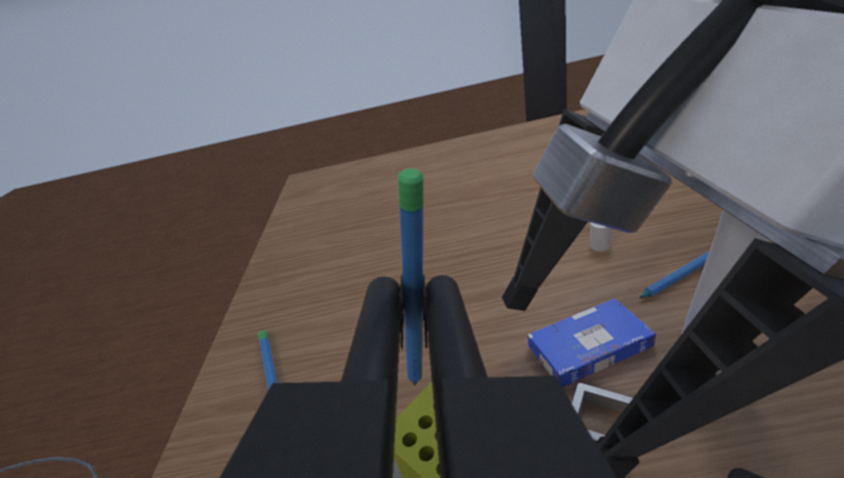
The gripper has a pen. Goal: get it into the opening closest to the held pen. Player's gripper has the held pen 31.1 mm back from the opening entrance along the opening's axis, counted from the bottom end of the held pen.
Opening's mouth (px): (425, 422)
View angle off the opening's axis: 35°

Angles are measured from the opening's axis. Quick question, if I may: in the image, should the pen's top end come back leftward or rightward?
It should come back 9° leftward.

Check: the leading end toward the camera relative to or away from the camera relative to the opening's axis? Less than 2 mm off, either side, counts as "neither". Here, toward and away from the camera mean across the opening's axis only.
neither
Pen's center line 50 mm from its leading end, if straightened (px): (389, 308)

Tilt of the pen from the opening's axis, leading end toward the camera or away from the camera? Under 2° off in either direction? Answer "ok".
Away

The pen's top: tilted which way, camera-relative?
Toward the camera.
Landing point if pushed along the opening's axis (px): (427, 423)
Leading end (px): (414, 385)
